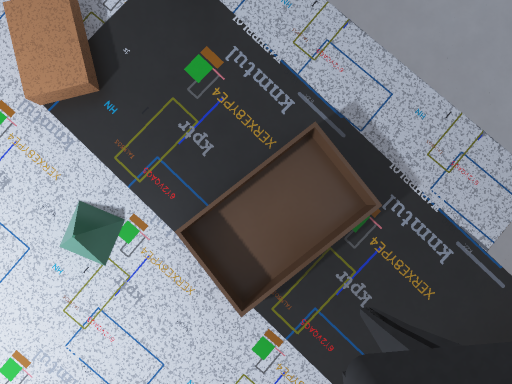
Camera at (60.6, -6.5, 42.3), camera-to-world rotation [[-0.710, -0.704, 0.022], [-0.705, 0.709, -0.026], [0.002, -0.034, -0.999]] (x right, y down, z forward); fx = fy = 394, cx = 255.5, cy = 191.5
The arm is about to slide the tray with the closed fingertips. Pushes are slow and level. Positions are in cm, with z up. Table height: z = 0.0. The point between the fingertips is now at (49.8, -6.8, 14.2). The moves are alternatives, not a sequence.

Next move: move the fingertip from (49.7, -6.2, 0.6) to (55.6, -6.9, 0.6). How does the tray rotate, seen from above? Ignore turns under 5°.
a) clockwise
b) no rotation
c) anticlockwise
b

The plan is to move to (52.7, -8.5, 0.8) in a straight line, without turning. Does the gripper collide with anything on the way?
Yes

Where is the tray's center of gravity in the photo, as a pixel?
(277, 217)

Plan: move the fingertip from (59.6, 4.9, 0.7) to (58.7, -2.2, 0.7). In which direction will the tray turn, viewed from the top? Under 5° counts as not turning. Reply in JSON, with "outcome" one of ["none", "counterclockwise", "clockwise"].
{"outcome": "none"}

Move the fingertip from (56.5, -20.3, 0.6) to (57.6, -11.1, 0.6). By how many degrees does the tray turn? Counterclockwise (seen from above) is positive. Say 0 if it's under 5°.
0

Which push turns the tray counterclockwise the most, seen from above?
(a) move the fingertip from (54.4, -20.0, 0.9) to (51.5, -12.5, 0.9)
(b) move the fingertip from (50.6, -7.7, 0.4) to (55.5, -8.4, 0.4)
(b)

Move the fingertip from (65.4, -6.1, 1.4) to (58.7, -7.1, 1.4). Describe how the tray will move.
It slides along with almost no turn.

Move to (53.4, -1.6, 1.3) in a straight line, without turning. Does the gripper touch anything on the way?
Yes.

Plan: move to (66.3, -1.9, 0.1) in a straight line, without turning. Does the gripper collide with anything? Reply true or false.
true
